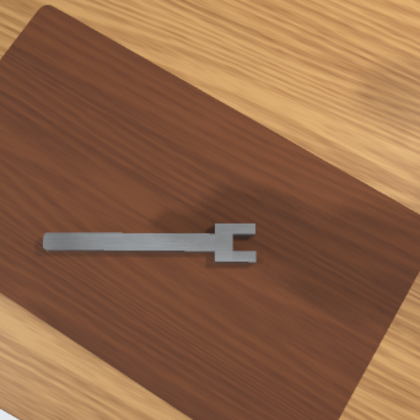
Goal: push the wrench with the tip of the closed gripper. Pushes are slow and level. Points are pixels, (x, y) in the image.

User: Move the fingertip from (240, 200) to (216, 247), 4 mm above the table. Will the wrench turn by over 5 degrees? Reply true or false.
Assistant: true
